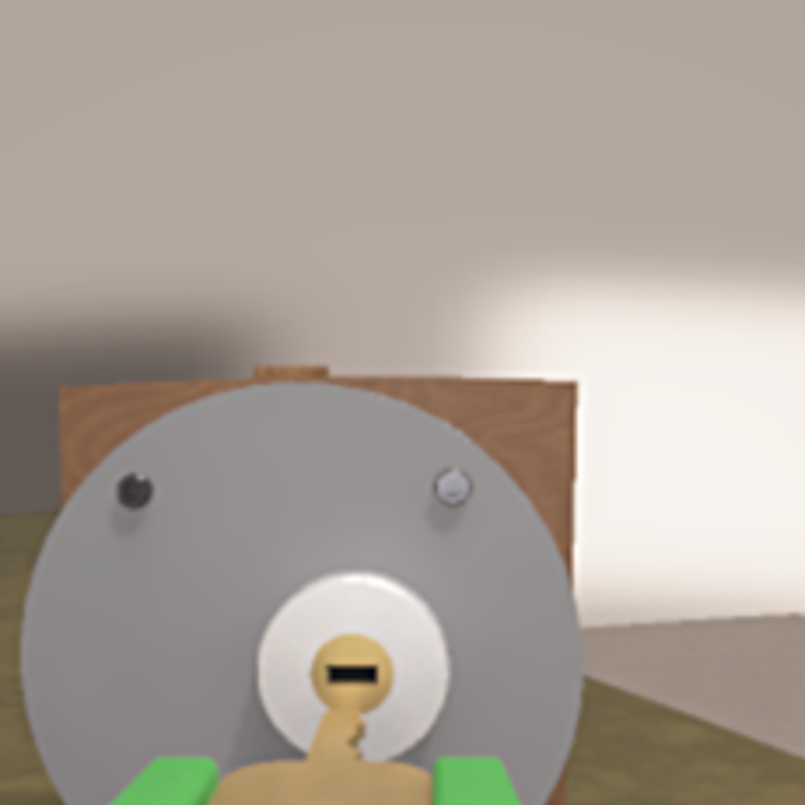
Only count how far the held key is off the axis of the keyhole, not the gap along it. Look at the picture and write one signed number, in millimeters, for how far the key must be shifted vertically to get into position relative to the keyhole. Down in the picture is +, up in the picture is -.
-6 mm
